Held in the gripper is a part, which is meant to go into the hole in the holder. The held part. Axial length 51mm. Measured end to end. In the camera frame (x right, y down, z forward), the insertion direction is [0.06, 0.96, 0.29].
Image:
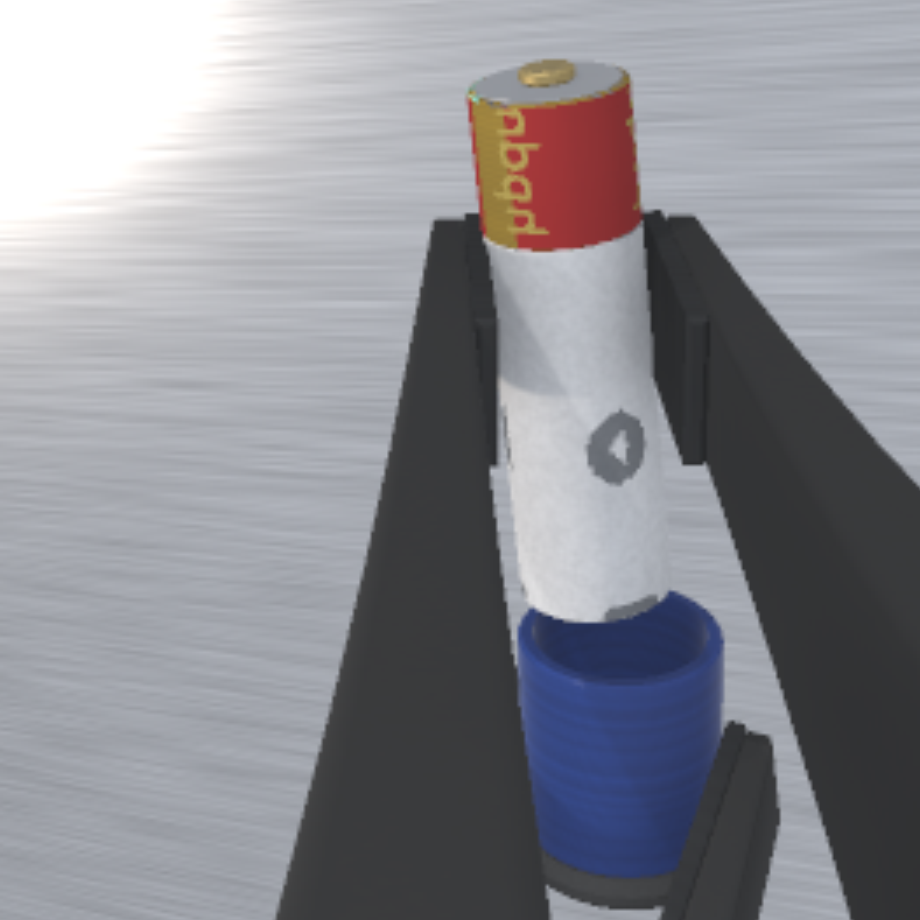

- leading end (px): [596, 584]
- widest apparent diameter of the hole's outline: 175 px
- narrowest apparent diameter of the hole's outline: 92 px
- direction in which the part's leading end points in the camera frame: [0.13, 0.95, 0.29]
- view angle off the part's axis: 59.4 deg
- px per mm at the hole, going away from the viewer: 5.5
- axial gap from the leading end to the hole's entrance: 5.6 mm
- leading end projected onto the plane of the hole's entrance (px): [597, 636]
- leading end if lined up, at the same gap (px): [618, 579]
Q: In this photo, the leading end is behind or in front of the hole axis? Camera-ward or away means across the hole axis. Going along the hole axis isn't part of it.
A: in front
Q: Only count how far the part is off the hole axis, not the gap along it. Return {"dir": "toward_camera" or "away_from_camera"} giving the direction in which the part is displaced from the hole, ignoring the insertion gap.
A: {"dir": "toward_camera"}
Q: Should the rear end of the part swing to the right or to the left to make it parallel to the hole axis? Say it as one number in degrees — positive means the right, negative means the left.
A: 3.9
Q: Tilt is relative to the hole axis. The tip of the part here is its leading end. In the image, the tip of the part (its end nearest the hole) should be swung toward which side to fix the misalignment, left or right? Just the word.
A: left
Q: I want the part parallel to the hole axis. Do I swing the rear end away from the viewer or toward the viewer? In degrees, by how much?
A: away, 1.0 deg
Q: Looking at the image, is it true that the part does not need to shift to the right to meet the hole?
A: No
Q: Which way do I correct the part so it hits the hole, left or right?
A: right
